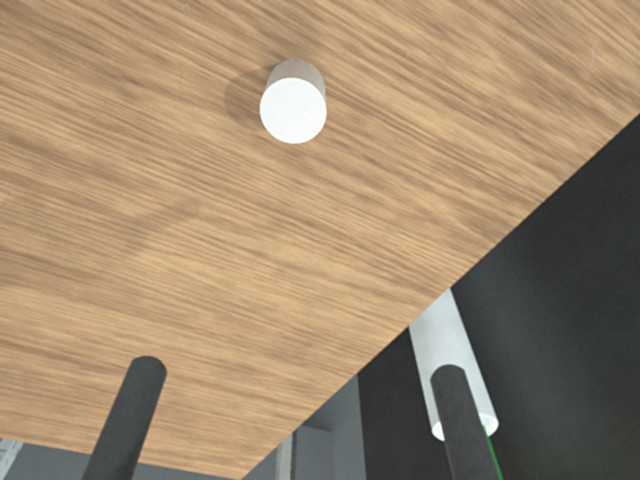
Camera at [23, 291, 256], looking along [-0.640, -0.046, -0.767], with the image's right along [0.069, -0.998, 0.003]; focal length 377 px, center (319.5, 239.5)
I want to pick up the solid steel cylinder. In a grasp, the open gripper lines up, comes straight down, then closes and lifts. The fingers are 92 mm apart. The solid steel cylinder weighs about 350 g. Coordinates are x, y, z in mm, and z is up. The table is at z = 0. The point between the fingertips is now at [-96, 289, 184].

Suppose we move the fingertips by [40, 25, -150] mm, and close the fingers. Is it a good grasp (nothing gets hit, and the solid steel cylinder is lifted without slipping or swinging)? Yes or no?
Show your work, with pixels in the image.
Open fingertips: [189, 94] and [347, 102]
Their height above the table: 34 mm
Way in: clear.
The fingers overlap it by 5 mm from their tips.
Width at the pads: 36 mm
Once gripped, the pads press on it about 10° from head-on.
Weight: about 350 g
Center of mass: [294, 100], 5 mm horizontally from the middle of where it's gripped
The pads can hold that.
Answer: Yes
